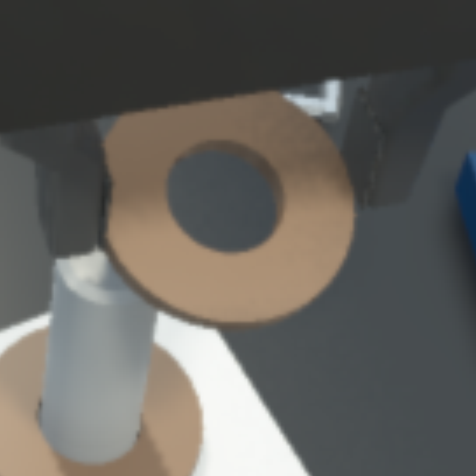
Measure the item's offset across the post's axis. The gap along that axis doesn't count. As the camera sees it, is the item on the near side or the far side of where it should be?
the far side
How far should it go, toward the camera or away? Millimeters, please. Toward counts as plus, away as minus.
+7 mm
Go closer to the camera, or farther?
Closer.
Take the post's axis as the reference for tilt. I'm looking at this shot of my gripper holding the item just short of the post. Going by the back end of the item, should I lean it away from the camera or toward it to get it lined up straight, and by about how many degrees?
Away from the camera, 13°
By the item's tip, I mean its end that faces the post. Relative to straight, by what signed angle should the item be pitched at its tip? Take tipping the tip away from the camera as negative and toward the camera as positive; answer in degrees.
+13°
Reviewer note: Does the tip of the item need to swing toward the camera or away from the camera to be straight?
The tip needs to swing 13° toward the camera.
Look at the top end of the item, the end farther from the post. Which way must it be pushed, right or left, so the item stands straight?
Left
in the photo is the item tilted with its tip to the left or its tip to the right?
left
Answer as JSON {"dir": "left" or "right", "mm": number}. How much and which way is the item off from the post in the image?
{"dir": "right", "mm": 16}
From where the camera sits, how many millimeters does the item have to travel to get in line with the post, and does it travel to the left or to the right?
16 mm, to the left
